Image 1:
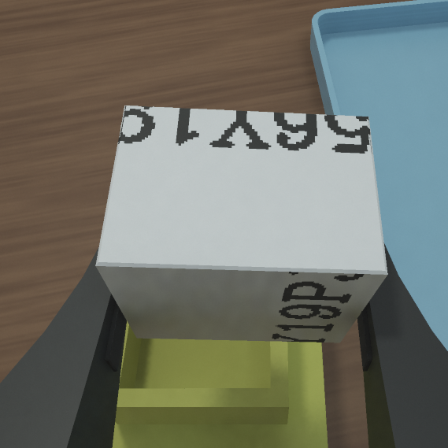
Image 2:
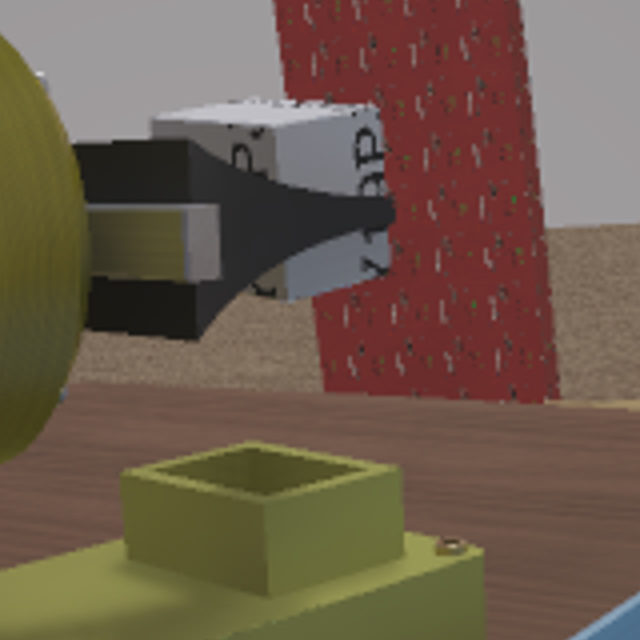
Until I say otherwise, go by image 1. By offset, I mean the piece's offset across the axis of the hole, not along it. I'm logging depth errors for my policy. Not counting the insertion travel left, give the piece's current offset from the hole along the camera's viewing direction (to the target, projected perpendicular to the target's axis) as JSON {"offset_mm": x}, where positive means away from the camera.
{"offset_mm": -6.1}
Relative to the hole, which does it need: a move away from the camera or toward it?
away
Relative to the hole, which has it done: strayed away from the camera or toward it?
toward
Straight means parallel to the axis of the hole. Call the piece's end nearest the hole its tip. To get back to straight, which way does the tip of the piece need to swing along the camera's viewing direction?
Toward the camera
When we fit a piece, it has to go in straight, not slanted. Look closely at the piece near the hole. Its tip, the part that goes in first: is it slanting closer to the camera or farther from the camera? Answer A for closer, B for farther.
B
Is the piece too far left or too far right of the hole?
right
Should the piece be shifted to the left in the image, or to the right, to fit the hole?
It should be shifted to the left.
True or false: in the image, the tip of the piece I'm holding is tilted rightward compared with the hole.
False
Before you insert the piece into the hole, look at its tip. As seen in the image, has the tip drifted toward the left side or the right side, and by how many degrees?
The left side, 3 degrees
